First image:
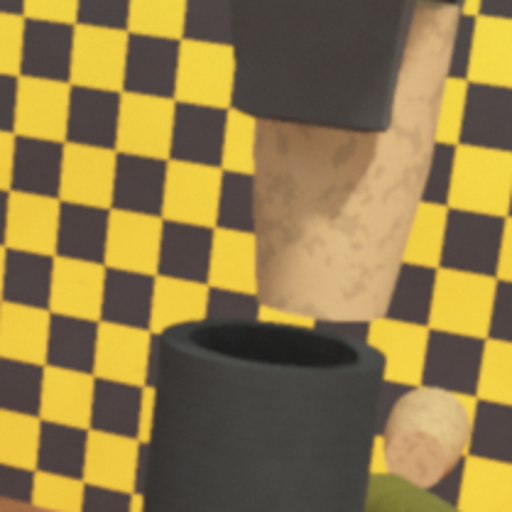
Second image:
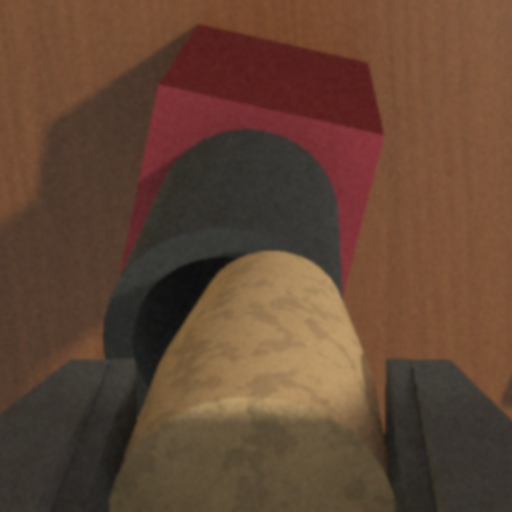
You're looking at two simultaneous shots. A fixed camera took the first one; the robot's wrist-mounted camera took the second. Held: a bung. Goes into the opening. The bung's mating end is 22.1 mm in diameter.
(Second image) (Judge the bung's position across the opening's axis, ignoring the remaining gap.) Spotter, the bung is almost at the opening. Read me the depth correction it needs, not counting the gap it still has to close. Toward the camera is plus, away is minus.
-8 mm
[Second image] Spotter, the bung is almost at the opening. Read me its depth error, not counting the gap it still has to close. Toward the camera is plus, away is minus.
+8 mm
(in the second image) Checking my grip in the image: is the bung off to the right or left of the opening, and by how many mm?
Right, 5 mm
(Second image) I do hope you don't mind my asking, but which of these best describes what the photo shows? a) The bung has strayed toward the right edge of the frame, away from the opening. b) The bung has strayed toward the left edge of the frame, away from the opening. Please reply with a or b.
a
